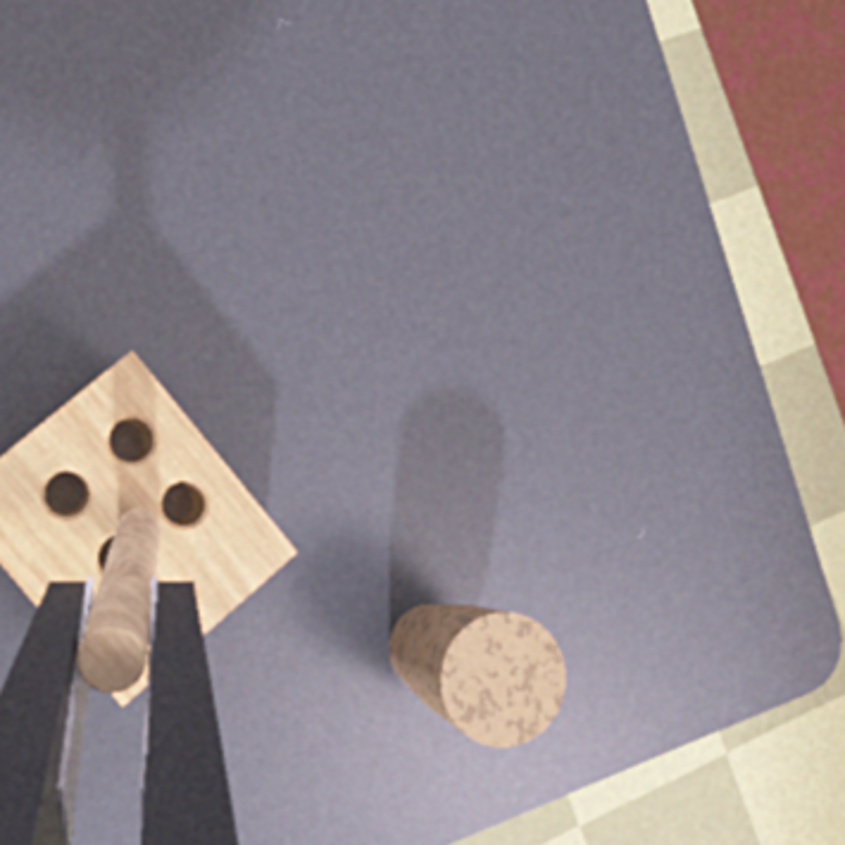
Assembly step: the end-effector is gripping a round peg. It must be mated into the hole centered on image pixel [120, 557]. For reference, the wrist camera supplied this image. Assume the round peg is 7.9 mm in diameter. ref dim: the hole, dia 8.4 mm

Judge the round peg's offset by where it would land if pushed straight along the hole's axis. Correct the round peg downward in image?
Yes

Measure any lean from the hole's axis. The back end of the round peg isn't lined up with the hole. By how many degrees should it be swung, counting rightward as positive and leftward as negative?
+9°

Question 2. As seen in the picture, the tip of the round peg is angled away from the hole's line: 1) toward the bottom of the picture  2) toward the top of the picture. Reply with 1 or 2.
2

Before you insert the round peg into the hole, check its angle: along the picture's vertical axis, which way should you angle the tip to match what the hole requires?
Down

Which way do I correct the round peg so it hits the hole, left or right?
left
